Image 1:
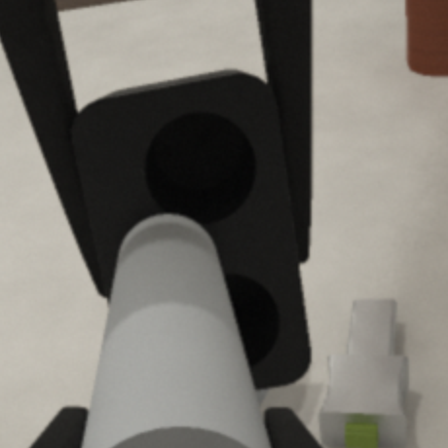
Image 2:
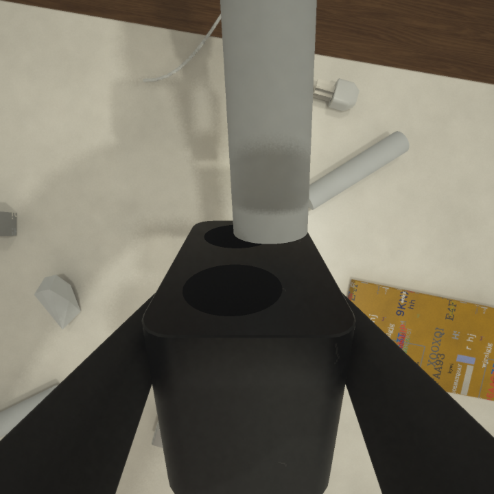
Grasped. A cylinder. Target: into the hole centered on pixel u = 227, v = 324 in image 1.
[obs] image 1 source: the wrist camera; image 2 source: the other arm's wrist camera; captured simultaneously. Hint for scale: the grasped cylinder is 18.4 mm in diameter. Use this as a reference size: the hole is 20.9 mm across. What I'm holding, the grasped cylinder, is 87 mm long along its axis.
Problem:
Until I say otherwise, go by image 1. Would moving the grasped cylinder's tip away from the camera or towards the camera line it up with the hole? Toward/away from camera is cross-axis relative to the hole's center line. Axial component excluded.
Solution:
away
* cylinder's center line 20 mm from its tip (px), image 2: [269, 146]
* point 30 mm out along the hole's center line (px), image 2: [236, 132]
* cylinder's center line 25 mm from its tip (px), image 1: [169, 303]
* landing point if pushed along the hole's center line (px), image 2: [269, 256]
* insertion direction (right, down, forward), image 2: [0.00, 0.93, 0.37]
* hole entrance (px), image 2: [237, 235]
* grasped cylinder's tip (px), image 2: [270, 230]
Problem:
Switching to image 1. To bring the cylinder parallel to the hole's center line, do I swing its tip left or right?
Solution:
right
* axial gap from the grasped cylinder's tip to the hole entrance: 0.72 cm
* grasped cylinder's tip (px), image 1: [168, 263]
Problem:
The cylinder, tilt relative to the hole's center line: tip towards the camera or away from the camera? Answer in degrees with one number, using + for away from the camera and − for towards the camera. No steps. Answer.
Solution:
-1
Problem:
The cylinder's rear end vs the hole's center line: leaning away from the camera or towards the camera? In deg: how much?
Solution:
away, 1°
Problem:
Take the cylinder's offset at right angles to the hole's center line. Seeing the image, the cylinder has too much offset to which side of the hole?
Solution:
The left
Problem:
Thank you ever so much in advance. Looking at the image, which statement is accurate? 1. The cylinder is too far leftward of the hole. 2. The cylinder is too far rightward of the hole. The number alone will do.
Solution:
1
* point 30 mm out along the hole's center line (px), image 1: [234, 381]
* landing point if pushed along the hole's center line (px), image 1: [169, 254]
